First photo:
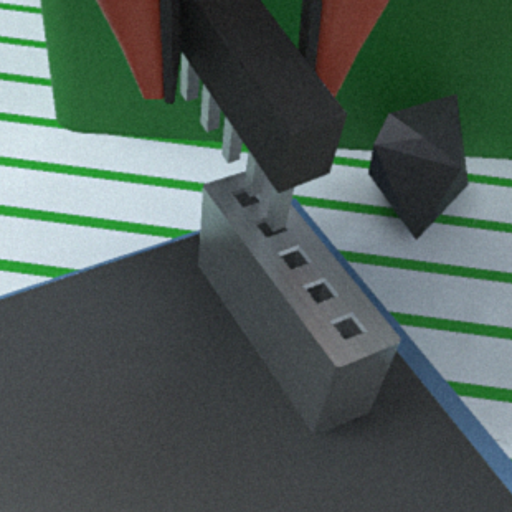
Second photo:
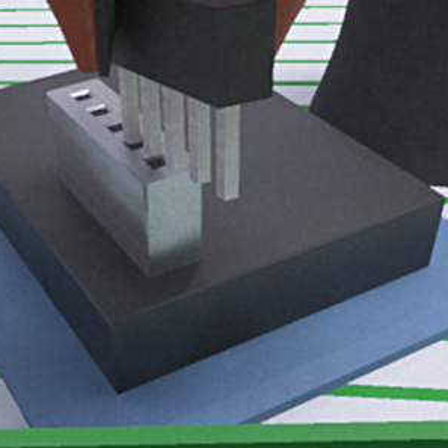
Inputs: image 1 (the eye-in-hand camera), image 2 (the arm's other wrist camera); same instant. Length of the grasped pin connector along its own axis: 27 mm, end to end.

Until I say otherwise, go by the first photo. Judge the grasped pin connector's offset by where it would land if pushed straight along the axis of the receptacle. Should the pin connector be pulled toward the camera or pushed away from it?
pulled
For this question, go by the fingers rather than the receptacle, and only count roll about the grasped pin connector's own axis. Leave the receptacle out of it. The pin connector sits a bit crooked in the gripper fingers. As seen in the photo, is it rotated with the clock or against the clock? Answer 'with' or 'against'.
against
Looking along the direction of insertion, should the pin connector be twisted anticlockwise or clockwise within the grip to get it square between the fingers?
clockwise
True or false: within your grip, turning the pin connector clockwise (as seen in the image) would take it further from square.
False
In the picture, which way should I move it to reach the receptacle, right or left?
right
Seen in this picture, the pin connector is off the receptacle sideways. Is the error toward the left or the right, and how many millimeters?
Toward the left, 13.2 mm
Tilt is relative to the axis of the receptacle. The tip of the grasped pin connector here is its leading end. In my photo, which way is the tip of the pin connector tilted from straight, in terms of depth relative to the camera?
Away from the camera
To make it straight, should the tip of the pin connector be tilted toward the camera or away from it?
The tip should be tilted 9° toward the camera.
